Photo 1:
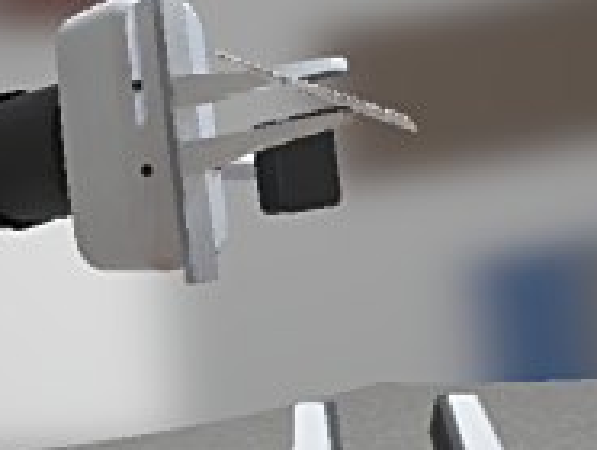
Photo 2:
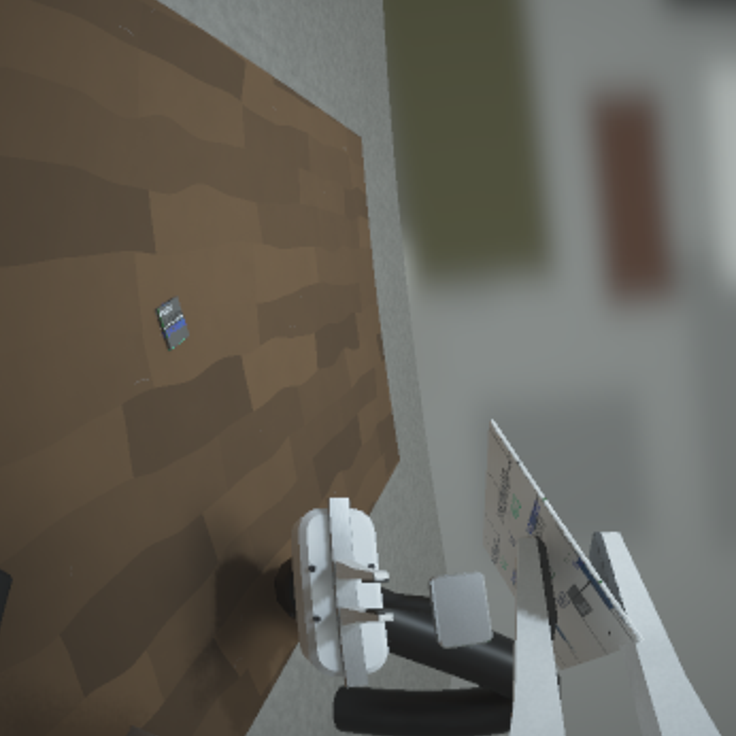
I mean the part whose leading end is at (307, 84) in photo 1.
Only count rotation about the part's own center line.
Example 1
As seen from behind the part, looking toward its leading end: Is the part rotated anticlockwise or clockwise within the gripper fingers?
Anticlockwise

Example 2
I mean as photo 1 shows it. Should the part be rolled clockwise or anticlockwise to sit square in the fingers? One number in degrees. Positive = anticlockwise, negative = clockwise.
28
